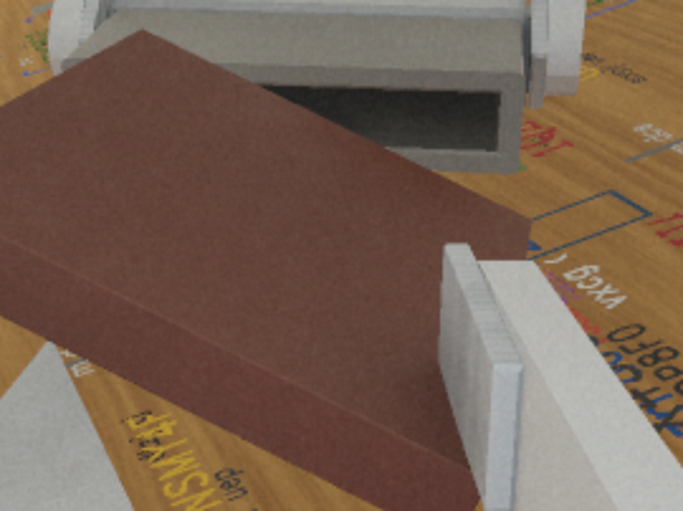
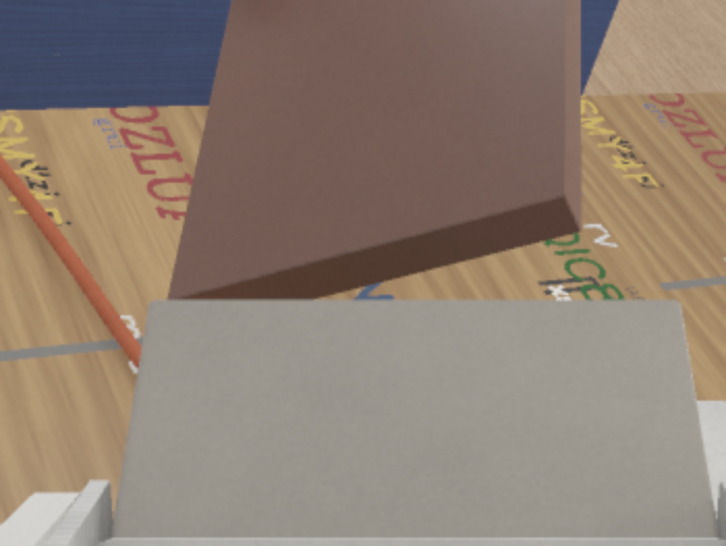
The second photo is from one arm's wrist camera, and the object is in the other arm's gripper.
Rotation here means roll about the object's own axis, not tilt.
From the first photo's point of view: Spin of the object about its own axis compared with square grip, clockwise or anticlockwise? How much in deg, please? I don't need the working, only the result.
clockwise, 24 degrees

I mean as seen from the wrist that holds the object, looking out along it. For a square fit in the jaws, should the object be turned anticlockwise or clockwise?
anticlockwise

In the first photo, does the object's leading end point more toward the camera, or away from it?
away
